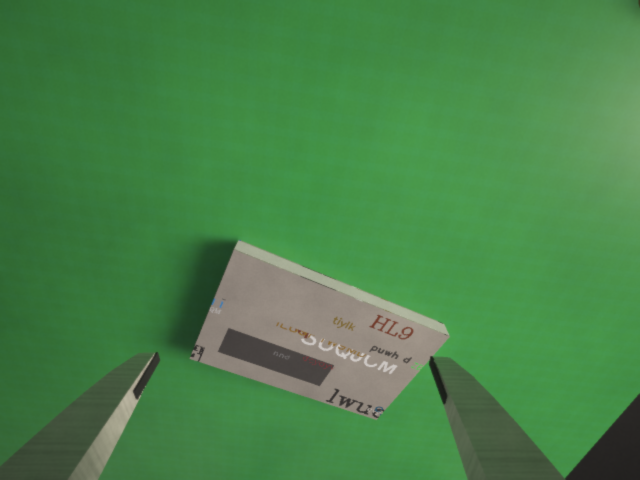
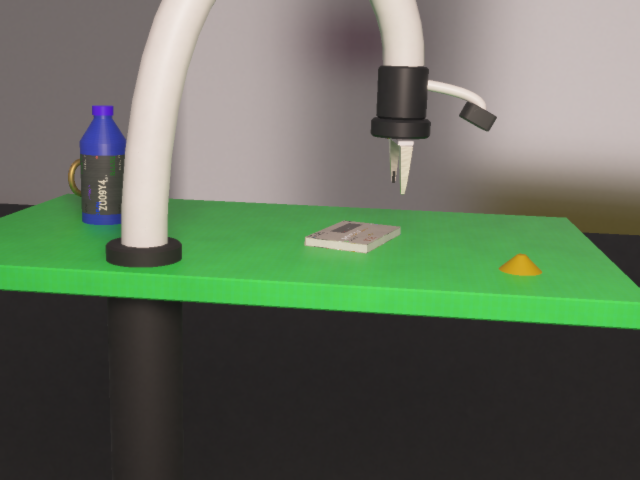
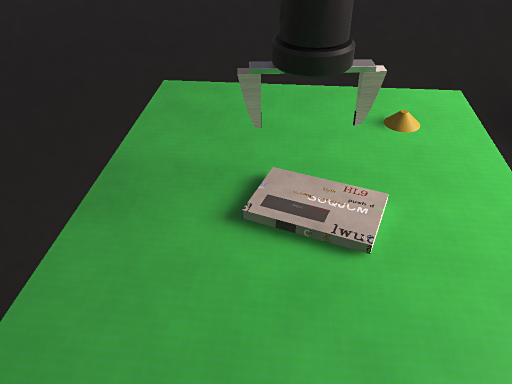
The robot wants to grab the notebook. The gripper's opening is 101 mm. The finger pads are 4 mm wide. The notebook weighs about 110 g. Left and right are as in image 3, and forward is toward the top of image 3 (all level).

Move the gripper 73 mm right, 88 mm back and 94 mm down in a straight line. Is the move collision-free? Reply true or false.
false
